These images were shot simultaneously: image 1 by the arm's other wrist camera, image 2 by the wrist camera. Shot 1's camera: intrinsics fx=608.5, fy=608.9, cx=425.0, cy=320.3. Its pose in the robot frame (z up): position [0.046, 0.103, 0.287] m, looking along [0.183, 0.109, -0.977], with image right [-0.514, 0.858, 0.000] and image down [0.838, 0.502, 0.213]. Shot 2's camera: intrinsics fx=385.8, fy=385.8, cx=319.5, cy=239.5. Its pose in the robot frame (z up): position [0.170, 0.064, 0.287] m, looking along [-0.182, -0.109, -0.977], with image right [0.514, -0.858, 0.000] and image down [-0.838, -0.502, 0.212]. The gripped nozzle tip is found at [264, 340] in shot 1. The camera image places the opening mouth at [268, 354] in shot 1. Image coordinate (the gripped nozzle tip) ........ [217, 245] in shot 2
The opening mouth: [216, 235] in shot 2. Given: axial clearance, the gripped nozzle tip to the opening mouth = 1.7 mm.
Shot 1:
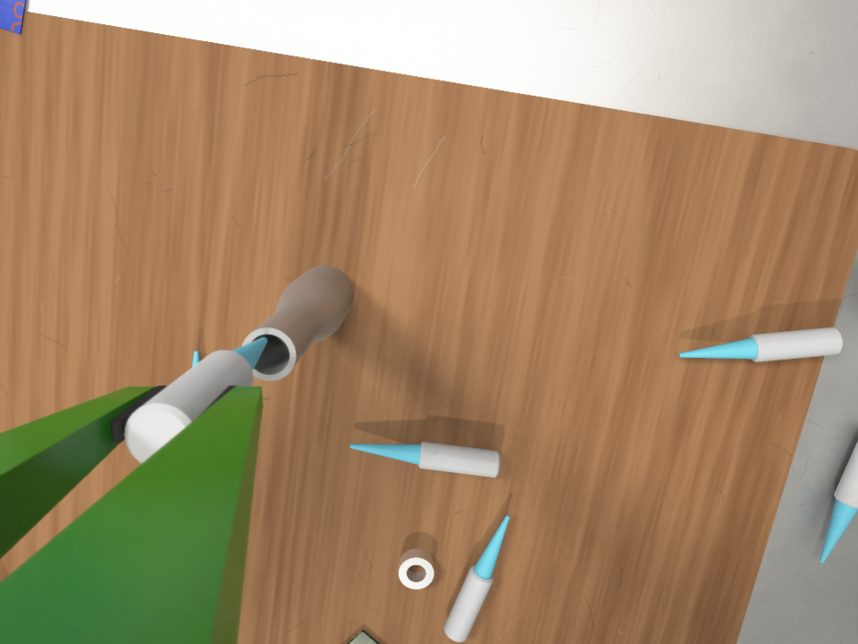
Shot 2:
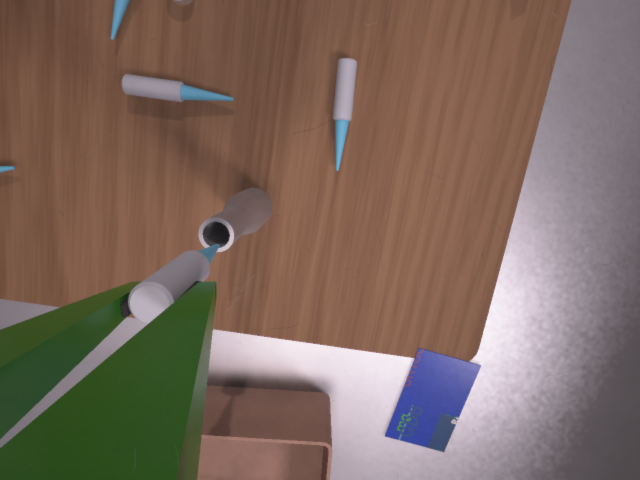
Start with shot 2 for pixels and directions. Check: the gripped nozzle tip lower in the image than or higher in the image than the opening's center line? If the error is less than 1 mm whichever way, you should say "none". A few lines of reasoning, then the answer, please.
Tip at [217, 245], opening at [216, 235]
Gap along the axis ≈ 1.7 mm
Pushed straight in, it lands at [218, 245]
Its miss has a component of 10.1 px toward the bottom of the picture
Scale that way ≈ 2.06 px/mm
Offset = 10.1 / 2.06 = 4.9 mm
So: lower
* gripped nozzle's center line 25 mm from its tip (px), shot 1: [239, 363]
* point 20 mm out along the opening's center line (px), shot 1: [249, 374]
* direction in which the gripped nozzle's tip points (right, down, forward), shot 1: [0.00, -0.21, 0.98]
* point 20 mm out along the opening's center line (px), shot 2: [203, 244]
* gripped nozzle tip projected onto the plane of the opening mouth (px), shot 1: [265, 339]

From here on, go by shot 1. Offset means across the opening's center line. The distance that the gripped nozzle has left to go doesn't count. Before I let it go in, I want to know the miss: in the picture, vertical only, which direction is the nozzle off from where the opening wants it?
Up

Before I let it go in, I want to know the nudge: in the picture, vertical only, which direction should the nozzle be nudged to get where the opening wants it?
Down
